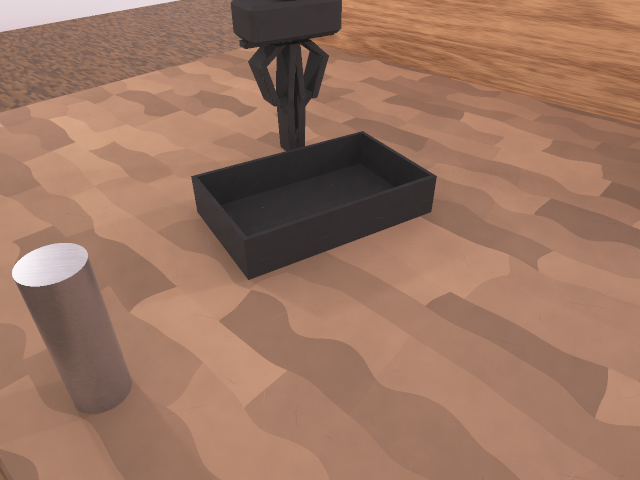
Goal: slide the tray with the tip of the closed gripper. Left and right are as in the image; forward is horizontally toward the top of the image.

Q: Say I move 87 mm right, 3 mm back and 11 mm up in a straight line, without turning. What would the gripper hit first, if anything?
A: The tray
